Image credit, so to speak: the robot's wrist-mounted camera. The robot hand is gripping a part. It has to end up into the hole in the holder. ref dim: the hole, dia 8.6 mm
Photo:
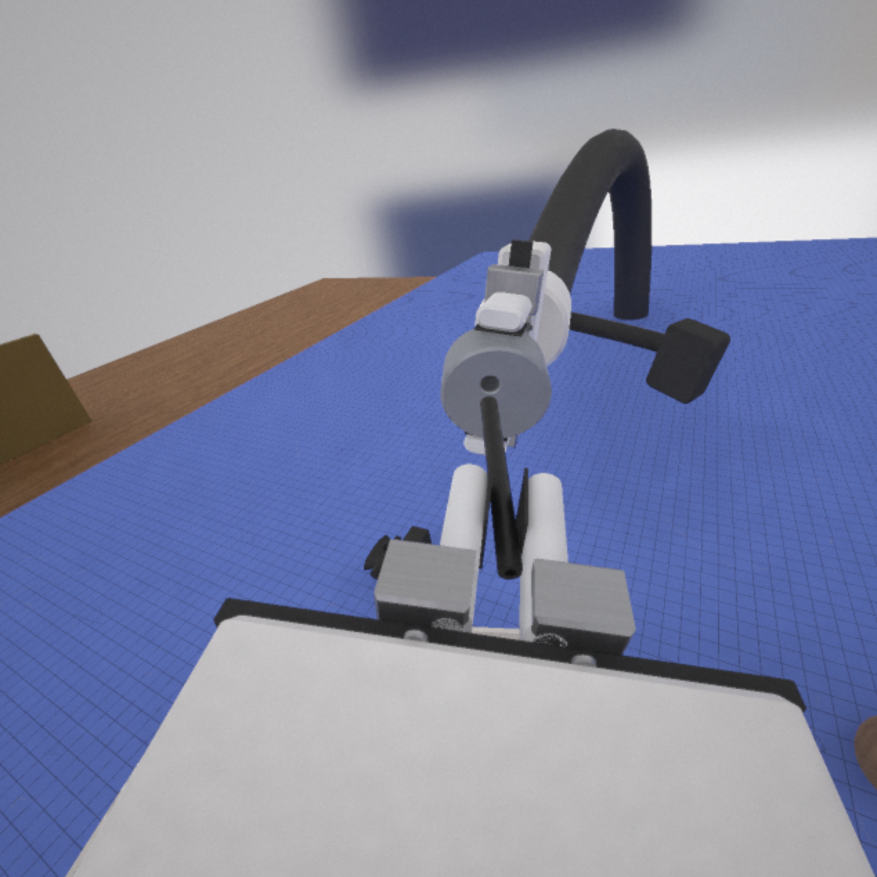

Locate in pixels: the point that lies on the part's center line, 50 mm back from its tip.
(501, 501)
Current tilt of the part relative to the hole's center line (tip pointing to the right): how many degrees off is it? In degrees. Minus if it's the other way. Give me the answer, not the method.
-3
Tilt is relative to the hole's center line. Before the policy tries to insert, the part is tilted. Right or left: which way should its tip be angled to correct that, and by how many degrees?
Right, 3 degrees
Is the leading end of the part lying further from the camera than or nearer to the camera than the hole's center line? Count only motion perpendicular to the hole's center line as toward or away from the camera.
Nearer
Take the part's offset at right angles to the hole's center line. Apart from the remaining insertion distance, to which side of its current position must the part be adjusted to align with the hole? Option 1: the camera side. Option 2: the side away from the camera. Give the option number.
2
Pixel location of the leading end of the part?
(488, 403)
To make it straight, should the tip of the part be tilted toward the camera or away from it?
The tip should be tilted 2° away from the camera.
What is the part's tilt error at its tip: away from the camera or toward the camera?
The tip is off by 2° toward the camera.
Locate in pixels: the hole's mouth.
(490, 384)
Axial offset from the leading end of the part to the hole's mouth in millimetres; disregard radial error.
24.0 mm
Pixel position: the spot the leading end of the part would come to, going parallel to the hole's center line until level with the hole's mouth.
(487, 372)
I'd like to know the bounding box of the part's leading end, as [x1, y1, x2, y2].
[480, 396, 497, 410]
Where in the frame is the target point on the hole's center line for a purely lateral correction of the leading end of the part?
(491, 416)
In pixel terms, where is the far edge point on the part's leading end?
(489, 410)
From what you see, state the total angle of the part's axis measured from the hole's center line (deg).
4°
